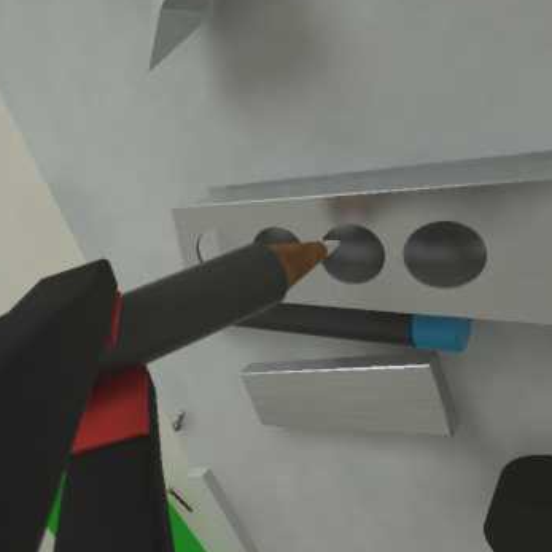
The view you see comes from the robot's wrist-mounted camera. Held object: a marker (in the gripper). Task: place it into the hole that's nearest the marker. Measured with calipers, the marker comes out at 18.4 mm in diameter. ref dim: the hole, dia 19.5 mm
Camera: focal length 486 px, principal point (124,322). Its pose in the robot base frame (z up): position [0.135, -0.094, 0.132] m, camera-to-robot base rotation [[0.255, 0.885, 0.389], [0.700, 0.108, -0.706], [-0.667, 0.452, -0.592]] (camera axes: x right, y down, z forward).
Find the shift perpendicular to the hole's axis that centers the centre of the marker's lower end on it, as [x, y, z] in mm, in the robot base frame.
[6.1, 1.1, 0.0]
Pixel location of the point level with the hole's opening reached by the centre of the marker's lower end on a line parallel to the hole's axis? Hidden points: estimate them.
(345,236)
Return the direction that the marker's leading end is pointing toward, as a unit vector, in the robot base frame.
[0.03, 0.33, -0.94]
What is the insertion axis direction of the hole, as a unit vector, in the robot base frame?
[0.00, 0.00, -1.00]
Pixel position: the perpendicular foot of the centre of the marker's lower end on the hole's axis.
(342,262)
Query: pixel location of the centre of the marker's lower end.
(337,242)
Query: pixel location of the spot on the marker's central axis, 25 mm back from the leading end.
(272,270)
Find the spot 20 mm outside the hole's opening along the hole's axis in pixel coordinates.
(322,281)
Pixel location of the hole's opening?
(350,255)
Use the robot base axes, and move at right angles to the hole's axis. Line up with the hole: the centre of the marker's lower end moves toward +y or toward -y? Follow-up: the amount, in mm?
1.1 mm +y
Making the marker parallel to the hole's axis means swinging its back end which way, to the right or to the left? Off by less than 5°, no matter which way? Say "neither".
right
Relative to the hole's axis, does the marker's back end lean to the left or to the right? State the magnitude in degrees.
19° left
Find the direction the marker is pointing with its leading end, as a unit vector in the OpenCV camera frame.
[0.87, -0.36, 0.34]
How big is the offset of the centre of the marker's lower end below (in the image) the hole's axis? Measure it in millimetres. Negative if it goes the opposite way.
-5.4
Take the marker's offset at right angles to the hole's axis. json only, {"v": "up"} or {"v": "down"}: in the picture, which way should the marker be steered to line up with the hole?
{"v": "down"}
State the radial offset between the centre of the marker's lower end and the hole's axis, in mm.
6.2
